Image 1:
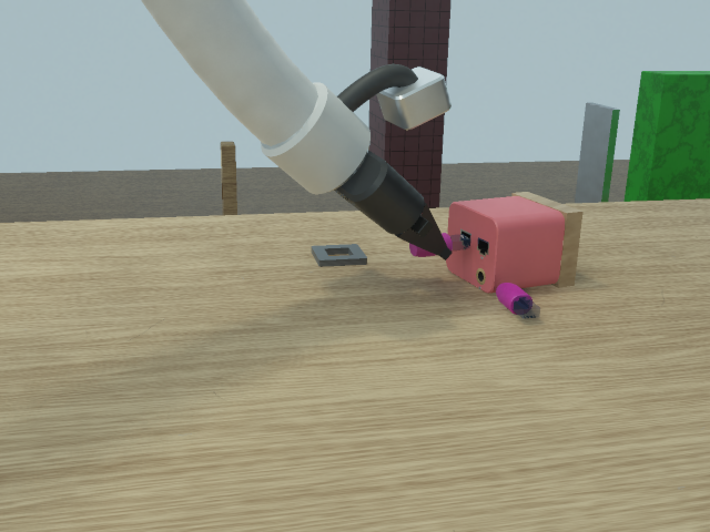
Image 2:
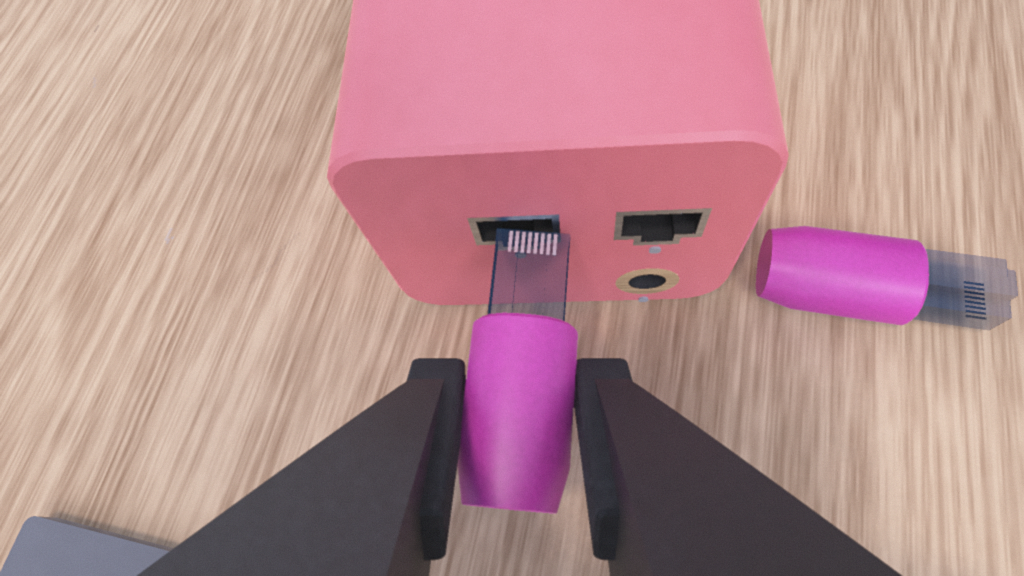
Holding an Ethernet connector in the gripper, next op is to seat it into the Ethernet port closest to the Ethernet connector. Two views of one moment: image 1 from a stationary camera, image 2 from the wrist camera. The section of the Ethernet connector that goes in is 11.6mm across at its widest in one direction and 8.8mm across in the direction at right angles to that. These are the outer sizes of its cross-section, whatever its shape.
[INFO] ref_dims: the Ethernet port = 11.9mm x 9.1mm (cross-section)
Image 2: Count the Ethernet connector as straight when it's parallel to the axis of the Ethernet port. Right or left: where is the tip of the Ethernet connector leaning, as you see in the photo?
right
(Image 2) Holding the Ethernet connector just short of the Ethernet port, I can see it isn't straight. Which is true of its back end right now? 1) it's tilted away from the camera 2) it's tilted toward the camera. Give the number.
1
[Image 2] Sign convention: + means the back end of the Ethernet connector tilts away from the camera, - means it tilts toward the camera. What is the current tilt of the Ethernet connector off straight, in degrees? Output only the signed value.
+2.5
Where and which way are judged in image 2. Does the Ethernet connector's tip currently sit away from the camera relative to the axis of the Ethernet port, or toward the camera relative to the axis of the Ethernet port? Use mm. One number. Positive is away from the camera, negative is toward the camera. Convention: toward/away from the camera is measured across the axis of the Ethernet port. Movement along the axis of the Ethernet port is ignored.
2
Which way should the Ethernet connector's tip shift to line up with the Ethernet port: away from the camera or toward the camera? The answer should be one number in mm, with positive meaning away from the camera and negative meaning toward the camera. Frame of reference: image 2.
-2
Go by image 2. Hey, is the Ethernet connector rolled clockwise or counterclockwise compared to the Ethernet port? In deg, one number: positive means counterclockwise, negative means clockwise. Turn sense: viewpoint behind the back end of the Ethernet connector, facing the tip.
-5.4
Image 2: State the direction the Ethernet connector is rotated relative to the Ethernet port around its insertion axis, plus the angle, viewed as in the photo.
clockwise, 5.4°
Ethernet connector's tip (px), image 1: [466, 240]
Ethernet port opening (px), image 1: [465, 237]
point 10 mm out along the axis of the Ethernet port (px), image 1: [453, 238]
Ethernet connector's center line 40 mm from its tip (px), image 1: [415, 247]
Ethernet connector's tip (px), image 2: [533, 239]
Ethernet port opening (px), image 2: [515, 230]
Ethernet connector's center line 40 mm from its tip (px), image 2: [510, 498]
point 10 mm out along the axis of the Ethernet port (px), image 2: [515, 287]
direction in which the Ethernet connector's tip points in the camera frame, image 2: [0.09, -0.93, 0.35]
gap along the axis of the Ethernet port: 1 mm
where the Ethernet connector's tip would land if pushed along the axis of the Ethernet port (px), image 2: [533, 235]
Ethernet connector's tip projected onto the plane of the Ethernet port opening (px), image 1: [467, 240]
